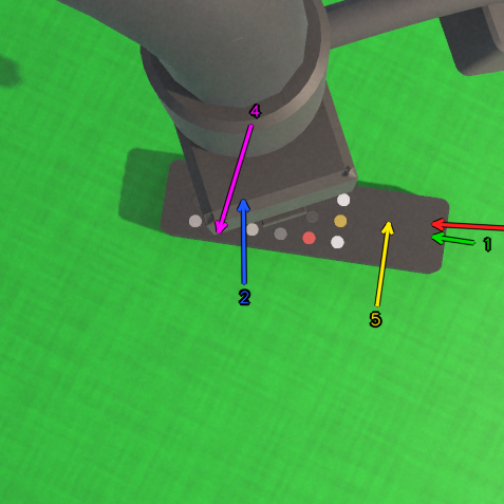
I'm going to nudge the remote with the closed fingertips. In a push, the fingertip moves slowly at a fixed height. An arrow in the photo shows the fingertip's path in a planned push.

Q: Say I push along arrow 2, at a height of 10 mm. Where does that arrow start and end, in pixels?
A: From (244, 283) to (243, 201)

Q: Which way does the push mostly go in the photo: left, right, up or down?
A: up

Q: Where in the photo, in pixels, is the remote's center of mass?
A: (304, 217)

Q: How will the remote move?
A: It slides, and turns clockwise by about 20° (seen from above).
